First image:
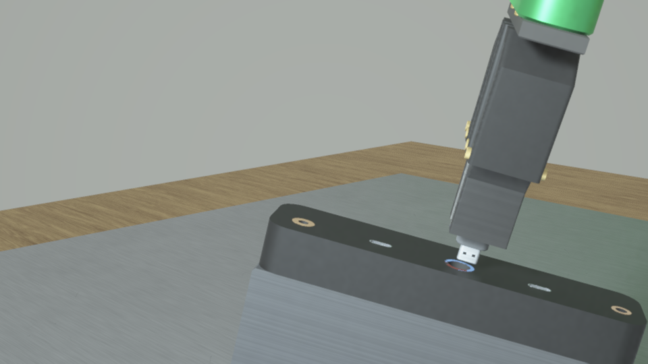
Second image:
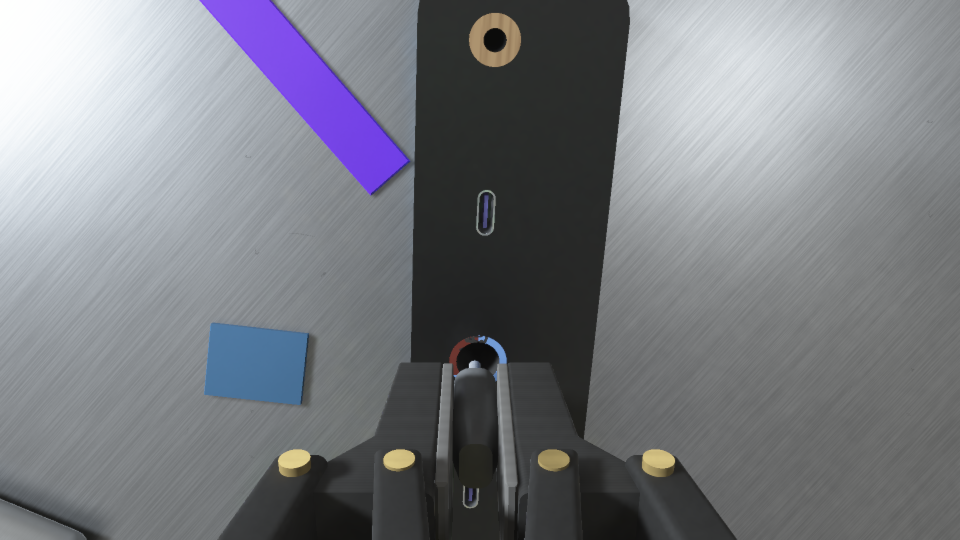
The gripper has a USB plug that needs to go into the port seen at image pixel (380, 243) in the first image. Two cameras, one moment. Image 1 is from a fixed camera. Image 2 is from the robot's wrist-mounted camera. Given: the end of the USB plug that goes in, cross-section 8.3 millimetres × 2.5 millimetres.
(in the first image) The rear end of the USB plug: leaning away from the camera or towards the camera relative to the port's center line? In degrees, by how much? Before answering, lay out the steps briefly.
Tip at [466, 261]
10 mm back along its center line: [473, 238]
If it were straight, that would be at [473, 237]
The difference has a component of 0.2 px towards the camera
At about 0.65 px/mm, that's 0.2 / 0.65 = 0.3 mm
Its rear end leans asin(0.3 / 10) = 2° that way, so its tip points away from the camera
So: 2° towards
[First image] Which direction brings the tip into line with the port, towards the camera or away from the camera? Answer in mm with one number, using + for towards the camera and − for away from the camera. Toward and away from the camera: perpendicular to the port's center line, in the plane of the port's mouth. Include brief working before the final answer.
The first image: tip at [466, 261], port at [380, 243]
The second image: tip at [474, 377], port at [485, 213]
Let g be the gap along the axis, d the offset away from the first image's camera, and s the offset to the right in the first image
s ≈ 35.0 mm
In the first image it looks 2.0 mm out along the axis: 0.96 g + 0.28 d - 0.01 s = 2.0
In the second image it looks -8.0 mm across the axis (right is positive): 0.98 d - 0.2 s = -8.0
Solving: g = 2.7 mm, d = -1.0 mm
So: -1.0
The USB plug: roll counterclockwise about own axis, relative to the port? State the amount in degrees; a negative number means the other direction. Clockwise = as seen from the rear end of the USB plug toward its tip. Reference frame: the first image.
3
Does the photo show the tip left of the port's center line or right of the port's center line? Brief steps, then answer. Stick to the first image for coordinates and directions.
Tip at [466, 261], port at [380, 243]
Gap along the axis ≈ 2.8 mm
Pushed straight in, it lands at [464, 267]
Its miss has a component of 87.5 px right
Scale that way ≈ 2.5 px/mm
Offset = 87.5 / 2.5 = 35.0 mm
So: right
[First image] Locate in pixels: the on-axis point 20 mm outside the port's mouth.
[392, 197]
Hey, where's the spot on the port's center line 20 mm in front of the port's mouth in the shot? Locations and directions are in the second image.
[491, 244]
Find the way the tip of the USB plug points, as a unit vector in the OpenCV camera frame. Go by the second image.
[0.00, -0.37, 0.93]
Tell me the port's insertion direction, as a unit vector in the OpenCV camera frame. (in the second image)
[-0.03, -0.34, 0.94]
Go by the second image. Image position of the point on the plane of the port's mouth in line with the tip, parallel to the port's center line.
[474, 371]
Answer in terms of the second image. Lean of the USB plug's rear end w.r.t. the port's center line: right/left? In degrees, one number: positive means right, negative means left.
-2
